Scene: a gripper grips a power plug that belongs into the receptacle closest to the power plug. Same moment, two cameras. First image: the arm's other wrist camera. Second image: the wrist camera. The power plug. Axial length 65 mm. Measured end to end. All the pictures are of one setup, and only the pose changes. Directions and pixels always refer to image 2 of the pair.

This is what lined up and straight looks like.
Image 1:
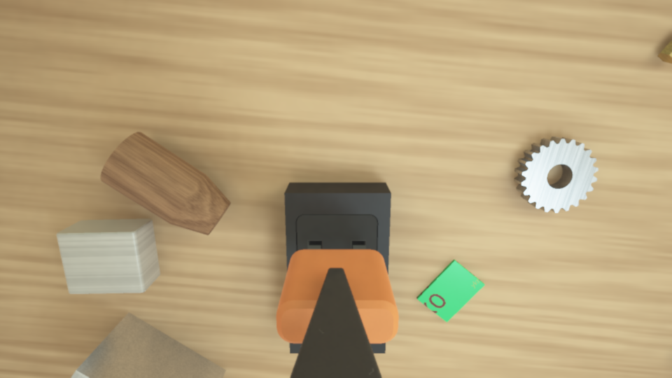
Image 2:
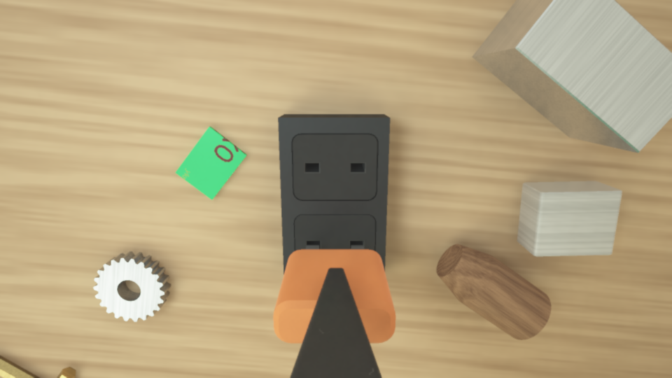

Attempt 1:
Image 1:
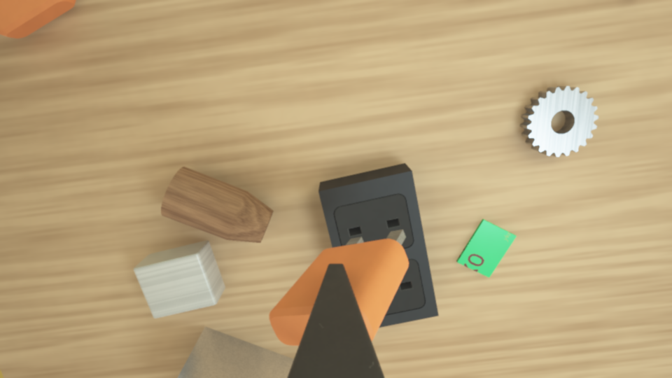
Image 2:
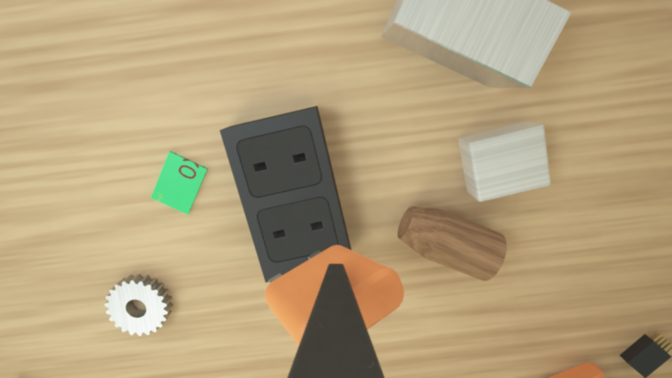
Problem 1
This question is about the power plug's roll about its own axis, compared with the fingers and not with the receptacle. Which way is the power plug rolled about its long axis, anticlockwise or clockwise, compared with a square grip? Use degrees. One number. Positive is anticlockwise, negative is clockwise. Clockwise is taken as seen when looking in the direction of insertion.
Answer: 20.1
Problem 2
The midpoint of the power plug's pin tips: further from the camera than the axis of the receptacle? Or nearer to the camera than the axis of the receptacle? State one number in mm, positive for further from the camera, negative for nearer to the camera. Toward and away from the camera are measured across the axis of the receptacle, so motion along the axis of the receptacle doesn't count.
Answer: 6.5
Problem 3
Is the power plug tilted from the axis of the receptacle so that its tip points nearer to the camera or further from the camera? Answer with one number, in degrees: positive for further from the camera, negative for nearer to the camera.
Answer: 16.4
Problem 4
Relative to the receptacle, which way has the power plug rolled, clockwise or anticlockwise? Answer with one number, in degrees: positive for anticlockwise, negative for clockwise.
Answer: 9.4
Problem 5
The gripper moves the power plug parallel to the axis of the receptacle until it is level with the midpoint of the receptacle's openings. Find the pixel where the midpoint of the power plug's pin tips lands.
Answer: (301, 242)
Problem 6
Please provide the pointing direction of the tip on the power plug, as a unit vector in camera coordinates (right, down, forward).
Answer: [-0.42, -0.06, 0.91]
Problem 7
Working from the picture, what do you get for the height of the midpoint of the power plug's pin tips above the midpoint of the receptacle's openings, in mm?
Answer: 33.0 mm

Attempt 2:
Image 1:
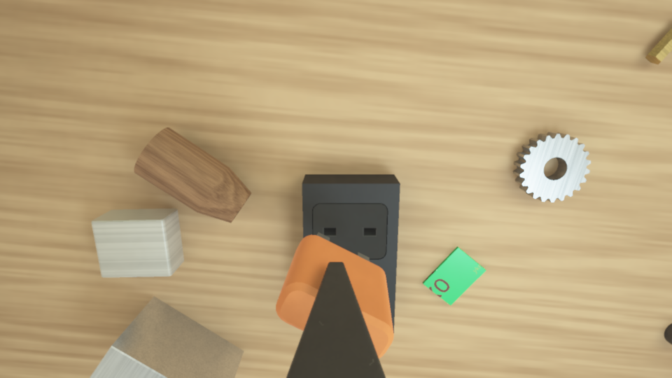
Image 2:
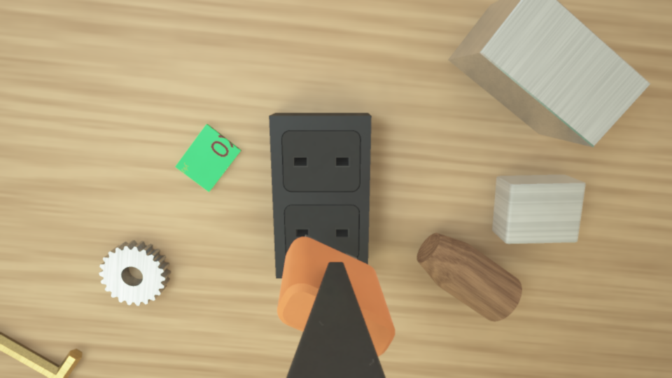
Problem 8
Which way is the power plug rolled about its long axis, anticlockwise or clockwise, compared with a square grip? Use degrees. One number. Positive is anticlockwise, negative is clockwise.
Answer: -27.3
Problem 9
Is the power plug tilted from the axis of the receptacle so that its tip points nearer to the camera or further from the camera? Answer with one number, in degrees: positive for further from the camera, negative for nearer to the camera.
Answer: 0.7
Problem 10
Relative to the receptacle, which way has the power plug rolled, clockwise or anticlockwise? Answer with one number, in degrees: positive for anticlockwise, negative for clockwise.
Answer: -27.3
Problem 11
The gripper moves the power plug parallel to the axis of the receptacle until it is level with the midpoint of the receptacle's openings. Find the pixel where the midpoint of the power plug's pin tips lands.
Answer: (330, 233)
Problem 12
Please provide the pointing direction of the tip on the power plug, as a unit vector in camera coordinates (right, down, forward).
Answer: [-0.06, -0.25, 0.97]
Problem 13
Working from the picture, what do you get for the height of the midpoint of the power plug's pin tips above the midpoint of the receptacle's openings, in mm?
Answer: 22.2 mm

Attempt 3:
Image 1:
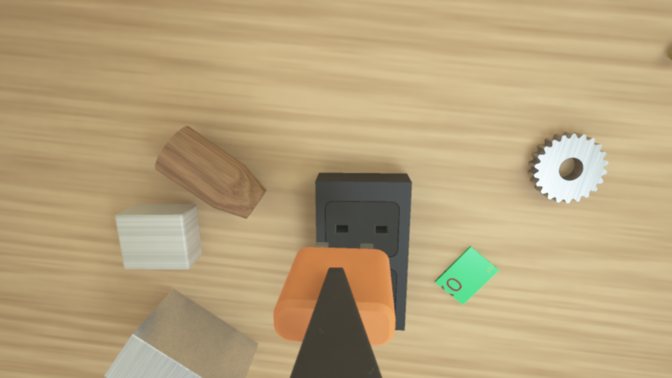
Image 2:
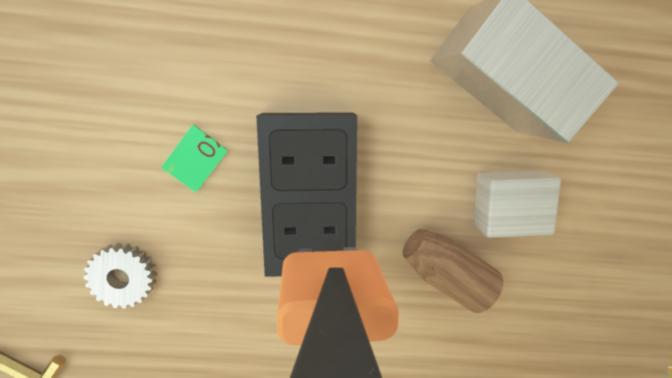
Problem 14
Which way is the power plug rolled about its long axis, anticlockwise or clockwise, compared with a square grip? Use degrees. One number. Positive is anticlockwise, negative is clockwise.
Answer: 0.0
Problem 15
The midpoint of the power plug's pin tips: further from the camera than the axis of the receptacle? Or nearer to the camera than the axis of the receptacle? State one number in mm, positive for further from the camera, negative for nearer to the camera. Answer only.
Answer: 1.1
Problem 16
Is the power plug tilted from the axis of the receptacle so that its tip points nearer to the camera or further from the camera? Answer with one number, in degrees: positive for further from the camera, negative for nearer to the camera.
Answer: 1.1
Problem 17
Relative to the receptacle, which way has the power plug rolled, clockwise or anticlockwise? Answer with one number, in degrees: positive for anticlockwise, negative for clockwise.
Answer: -0.1
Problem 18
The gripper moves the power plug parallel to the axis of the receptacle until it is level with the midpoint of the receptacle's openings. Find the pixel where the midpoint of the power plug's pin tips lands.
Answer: (326, 232)
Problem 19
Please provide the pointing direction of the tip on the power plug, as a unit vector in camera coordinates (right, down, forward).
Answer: [-0.08, -0.23, 0.97]
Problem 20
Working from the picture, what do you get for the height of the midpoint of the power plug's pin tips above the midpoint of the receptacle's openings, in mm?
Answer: 26.4 mm
